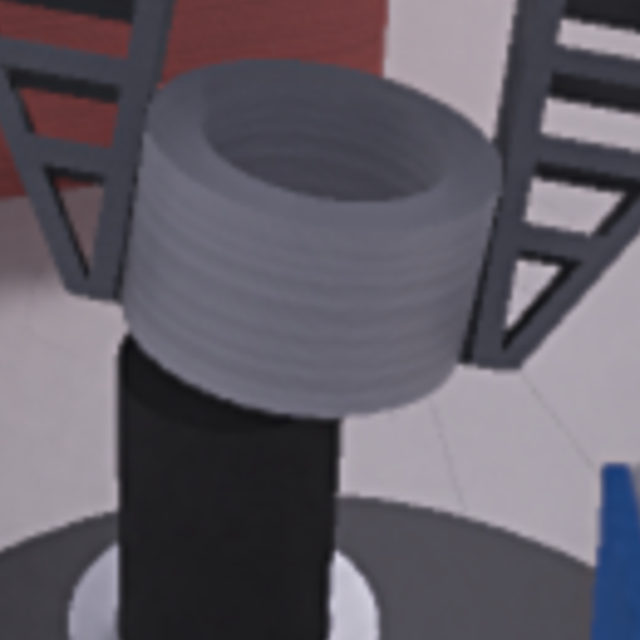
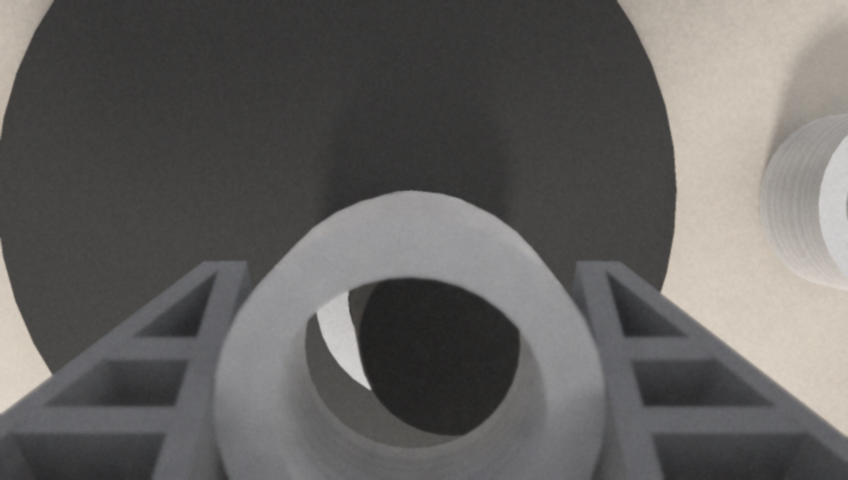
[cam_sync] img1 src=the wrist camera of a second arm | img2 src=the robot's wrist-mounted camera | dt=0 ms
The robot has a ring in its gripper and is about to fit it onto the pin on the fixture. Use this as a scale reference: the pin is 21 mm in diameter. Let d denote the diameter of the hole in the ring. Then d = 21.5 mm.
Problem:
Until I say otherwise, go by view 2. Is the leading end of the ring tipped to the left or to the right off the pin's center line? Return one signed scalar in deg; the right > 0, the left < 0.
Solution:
7
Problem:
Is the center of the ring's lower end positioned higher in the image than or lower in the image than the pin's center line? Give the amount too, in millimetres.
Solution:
Higher, 1 mm
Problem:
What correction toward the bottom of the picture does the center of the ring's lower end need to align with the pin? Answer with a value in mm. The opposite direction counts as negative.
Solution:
1
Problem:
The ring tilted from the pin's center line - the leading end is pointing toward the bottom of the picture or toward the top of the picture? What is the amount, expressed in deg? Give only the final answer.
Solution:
Up, 5°
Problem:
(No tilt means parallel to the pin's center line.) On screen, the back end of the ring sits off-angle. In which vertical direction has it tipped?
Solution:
Down
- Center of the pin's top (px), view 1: (231, 359)
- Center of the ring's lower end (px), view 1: (291, 320)
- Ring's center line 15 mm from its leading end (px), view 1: (319, 172)
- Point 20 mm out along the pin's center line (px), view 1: (237, 173)
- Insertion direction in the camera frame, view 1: [-0.04, 0.82, 0.57]
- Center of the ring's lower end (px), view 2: (412, 346)
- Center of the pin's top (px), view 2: (456, 339)
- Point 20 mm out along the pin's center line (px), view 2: (493, 385)
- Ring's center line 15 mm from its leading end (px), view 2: (410, 397)
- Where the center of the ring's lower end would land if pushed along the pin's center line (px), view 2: (407, 336)
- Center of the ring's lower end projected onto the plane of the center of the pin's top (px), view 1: (288, 368)
